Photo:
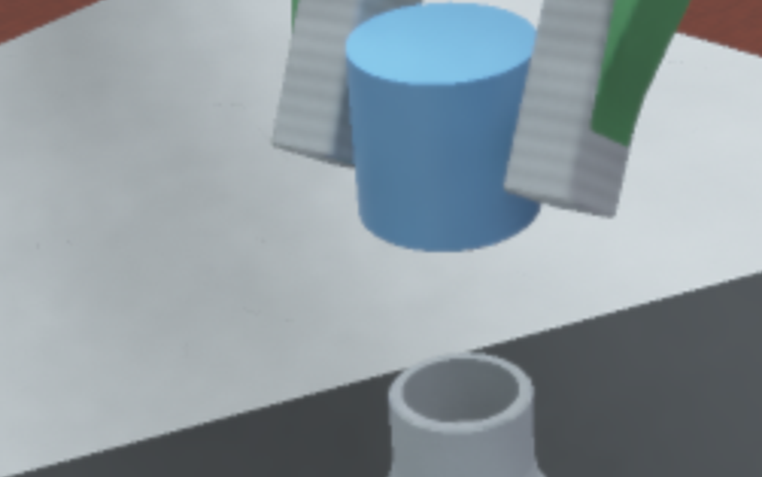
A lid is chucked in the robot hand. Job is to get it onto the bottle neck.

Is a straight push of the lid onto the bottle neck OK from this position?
Yes. It's lined up and straight, so push it straight on.
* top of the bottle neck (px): [460, 389]
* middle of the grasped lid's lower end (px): [449, 207]
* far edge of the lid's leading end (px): [448, 164]
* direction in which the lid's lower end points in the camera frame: [0.05, 0.77, 0.63]
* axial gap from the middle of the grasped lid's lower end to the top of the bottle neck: 0.0323 m
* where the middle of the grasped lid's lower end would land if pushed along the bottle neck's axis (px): [457, 390]
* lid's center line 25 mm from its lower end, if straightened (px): [442, 48]
